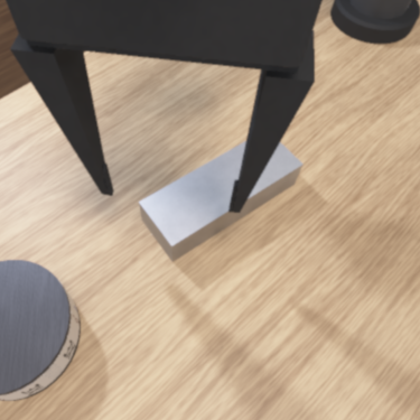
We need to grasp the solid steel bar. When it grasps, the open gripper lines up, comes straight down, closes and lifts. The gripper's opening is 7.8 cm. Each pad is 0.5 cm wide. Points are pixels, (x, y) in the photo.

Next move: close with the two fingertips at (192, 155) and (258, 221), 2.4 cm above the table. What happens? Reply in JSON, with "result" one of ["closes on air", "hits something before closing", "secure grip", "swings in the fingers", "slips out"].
{"result": "secure grip"}
